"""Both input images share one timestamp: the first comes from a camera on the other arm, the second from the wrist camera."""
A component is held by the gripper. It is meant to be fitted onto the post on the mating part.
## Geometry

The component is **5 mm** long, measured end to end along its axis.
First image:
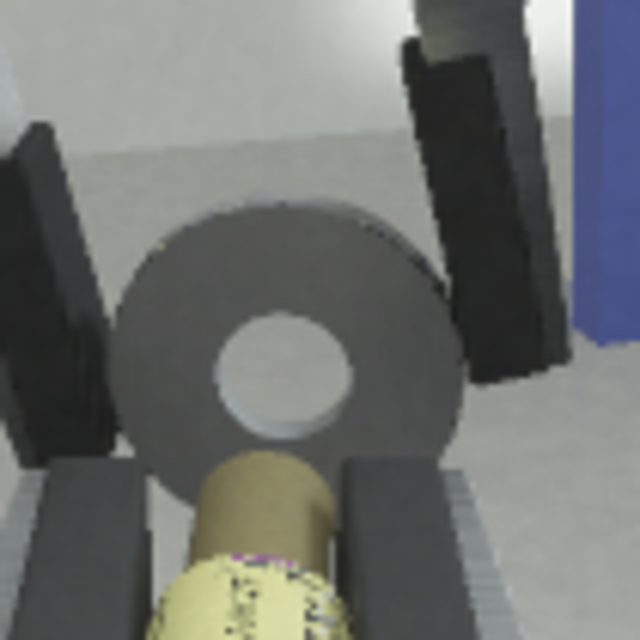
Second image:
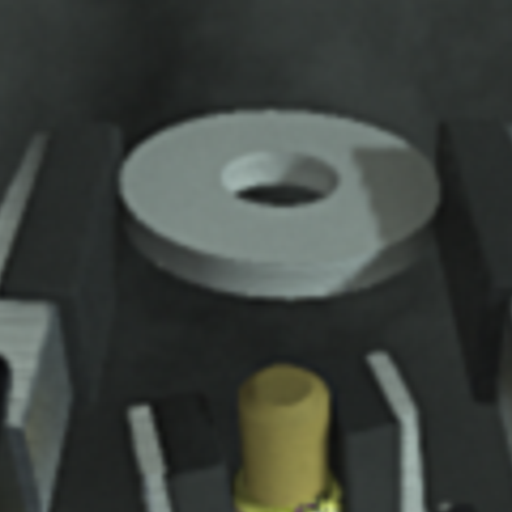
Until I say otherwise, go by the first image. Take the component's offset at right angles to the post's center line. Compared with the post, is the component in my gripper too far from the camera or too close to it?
It's too far from the camera.
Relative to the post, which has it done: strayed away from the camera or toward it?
away
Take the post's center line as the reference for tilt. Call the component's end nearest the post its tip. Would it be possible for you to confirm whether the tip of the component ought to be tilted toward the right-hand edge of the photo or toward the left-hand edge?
It ought to be tilted toward the right-hand edge.
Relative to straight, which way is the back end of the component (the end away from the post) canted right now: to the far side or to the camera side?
Far side
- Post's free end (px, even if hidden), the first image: [266, 500]
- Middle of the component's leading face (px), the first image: [283, 377]
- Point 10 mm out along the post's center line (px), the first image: [271, 447]
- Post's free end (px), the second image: [282, 385]
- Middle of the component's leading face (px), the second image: [279, 210]
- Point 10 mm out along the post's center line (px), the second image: [281, 330]
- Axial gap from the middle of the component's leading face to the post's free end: 28 mm
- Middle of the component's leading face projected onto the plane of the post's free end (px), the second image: [282, 378]
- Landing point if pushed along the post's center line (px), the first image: [269, 515]
